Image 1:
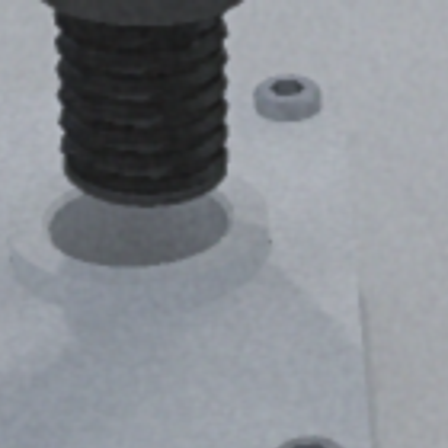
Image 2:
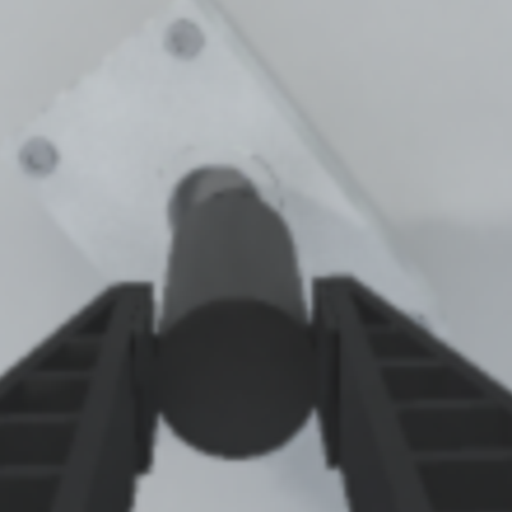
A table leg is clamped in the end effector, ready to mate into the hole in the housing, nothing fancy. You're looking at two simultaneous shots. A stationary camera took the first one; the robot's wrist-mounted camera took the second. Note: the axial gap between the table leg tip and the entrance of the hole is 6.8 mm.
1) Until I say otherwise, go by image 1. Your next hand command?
Swing the table leg's tail end 4° to the left, pivoting on its leading end. Shift the table leg 1.1 mm to the left and 3.4 mm away from the viewer. Then slide it straight in.
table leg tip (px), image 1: (145, 171)
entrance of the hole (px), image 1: (138, 219)
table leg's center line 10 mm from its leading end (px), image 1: (142, 72)
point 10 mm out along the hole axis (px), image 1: (128, 124)
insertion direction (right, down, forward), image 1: [-0.02, 0.76, 0.65]
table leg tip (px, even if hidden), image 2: (231, 232)
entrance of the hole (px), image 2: (215, 212)
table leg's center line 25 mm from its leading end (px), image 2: (232, 263)
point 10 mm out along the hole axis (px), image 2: (213, 226)
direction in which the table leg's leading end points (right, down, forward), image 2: [-0.05, -0.27, 0.96]
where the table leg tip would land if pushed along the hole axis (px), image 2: (232, 222)
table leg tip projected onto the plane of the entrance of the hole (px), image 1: (152, 235)
